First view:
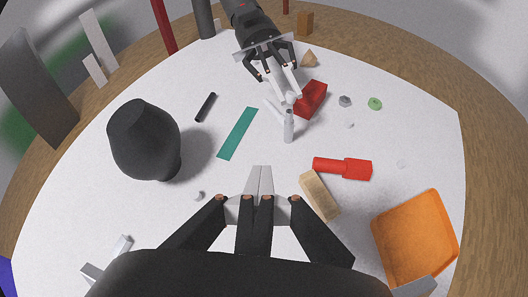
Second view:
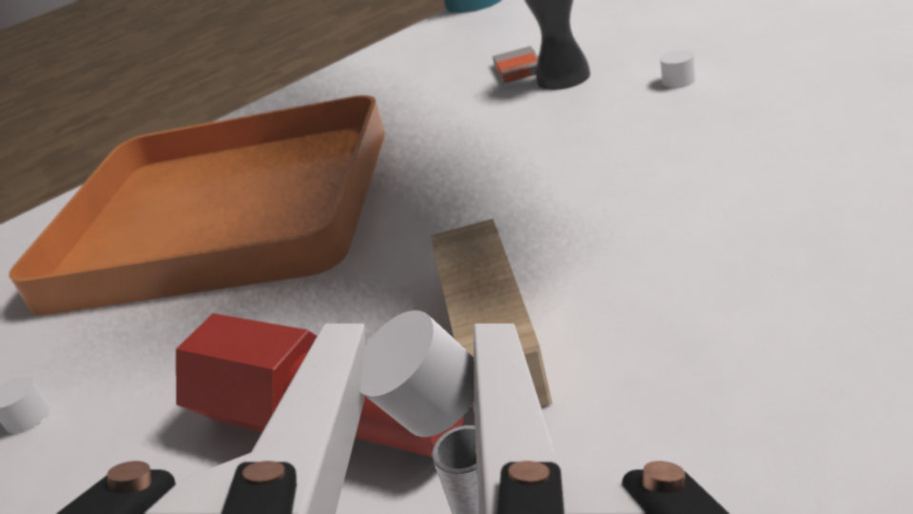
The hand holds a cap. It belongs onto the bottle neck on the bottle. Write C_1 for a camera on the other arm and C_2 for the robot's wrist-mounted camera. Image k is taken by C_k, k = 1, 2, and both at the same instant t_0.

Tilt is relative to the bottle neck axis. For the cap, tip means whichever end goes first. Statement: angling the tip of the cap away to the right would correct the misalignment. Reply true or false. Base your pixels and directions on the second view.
false
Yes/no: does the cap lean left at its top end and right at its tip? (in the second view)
yes
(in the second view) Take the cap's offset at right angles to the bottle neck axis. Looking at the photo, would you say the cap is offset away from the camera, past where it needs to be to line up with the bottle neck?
No
